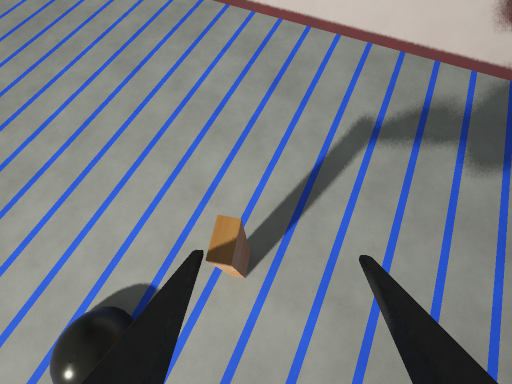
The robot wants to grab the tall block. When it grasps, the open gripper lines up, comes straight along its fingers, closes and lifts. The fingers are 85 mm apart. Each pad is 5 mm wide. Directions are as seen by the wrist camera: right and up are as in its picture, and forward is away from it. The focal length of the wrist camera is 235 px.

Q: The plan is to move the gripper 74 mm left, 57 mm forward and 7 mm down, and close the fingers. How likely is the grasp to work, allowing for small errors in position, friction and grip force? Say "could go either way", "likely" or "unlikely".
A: unlikely

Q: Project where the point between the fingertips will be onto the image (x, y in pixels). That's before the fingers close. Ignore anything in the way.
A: (178, 244)
